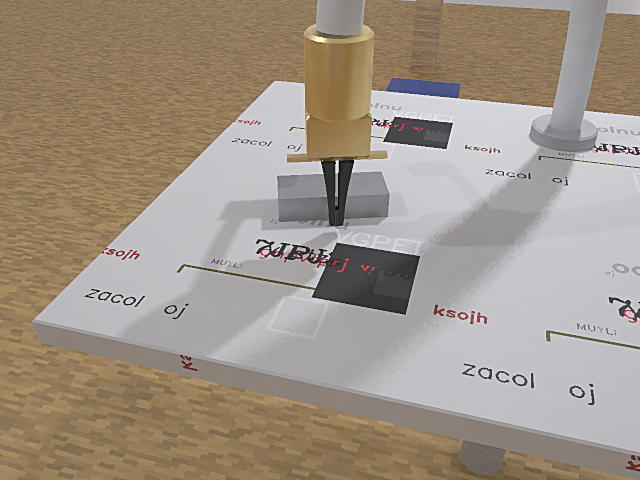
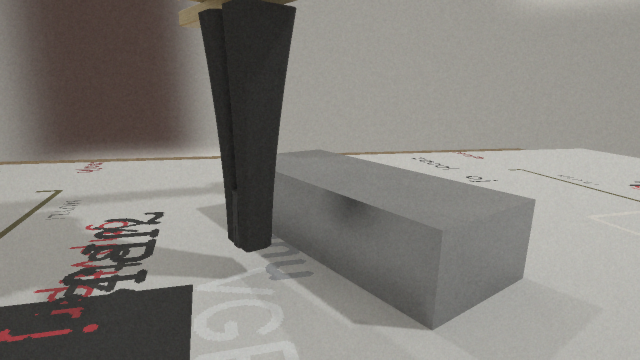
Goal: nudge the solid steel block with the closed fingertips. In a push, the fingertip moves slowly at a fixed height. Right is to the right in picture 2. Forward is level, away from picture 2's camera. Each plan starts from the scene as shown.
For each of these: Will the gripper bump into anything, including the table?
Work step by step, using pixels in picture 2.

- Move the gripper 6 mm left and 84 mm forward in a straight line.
Path of the gripper's tip: (249, 244) to (265, 186)
Height above the table: 10 mm to 10 mm
After 36 mm, a finger hits the solid steel block at (276, 171).
Answer: Yes

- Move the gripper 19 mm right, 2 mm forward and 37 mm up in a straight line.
Path of the gripper's tip: (249, 244) to (303, 145)
Height above the table: 10 mm to 47 mm
Nothing is in the way.
Answer: No

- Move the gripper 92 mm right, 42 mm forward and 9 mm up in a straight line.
Path of the gripper's tip: (249, 244) to (460, 195)
Height above the table: 10 mm to 19 mm
After 21 mm, a finger hits the solid steel block at (324, 188).
Answer: Yes
